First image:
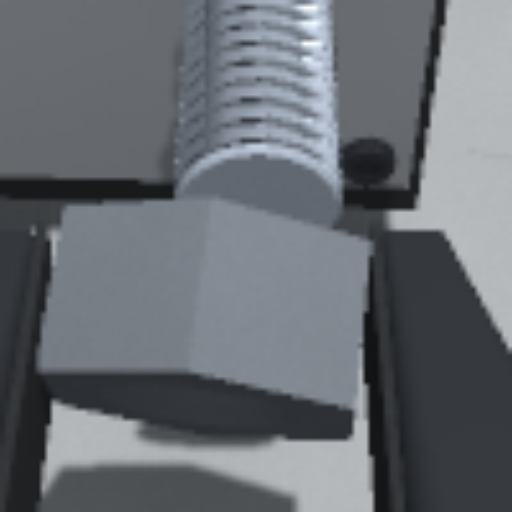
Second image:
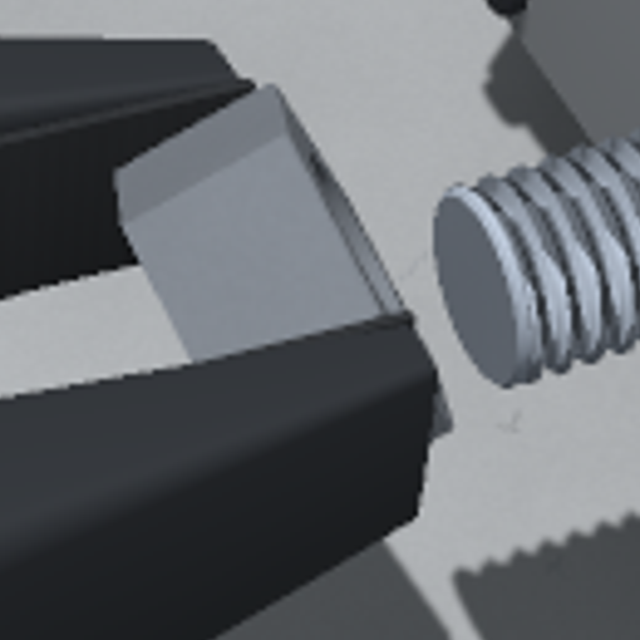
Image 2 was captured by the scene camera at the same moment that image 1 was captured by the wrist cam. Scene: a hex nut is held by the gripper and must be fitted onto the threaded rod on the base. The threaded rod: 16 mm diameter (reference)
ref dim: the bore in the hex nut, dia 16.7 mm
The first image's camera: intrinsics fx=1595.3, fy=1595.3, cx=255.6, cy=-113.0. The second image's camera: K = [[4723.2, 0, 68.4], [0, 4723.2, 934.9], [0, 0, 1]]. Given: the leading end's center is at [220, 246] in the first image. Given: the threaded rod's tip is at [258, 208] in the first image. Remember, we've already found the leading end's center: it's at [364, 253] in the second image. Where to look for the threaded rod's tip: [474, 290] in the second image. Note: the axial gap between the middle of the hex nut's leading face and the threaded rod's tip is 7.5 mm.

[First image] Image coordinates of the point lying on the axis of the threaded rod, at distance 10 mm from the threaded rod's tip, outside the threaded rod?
[258, 297]
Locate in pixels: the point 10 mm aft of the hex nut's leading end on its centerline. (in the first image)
[205, 363]
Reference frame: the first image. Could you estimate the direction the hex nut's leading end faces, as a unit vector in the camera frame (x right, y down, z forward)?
[0.12, -0.88, 0.46]
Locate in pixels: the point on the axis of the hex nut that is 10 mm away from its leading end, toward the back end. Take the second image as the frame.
[246, 319]
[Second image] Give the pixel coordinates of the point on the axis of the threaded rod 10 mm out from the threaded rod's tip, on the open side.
[352, 329]
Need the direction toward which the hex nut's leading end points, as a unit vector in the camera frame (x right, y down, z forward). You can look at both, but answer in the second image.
[0.87, -0.46, -0.19]
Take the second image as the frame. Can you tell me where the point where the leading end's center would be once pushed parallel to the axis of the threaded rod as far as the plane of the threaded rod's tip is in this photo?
[457, 224]
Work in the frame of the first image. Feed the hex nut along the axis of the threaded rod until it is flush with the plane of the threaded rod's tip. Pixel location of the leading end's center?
[222, 180]
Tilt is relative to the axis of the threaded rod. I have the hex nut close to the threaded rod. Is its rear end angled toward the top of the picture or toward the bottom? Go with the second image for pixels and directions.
Bottom
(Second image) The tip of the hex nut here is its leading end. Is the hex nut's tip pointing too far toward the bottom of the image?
No
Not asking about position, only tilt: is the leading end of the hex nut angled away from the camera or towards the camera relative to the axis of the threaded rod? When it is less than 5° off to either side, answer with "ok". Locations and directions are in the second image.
towards
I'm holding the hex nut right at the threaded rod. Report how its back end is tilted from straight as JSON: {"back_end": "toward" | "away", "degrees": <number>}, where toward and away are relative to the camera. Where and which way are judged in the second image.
{"back_end": "away", "degrees": 22.7}
